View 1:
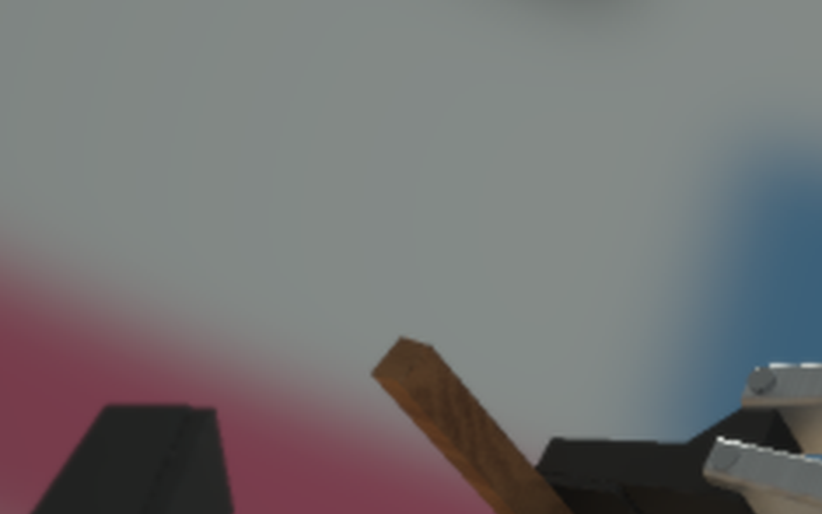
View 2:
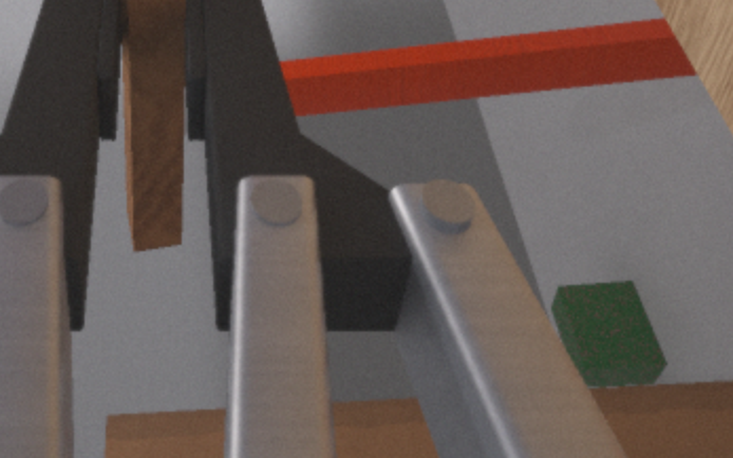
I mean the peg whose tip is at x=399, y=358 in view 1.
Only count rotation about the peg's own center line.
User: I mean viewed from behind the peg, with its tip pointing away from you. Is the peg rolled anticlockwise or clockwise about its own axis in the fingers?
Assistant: Anticlockwise
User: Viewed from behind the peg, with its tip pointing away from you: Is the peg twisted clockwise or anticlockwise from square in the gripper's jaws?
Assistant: Anticlockwise
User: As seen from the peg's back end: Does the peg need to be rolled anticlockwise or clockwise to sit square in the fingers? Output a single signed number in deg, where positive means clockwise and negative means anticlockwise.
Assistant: 10
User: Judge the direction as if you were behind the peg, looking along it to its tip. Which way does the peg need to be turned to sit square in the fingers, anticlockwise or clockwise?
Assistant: Clockwise
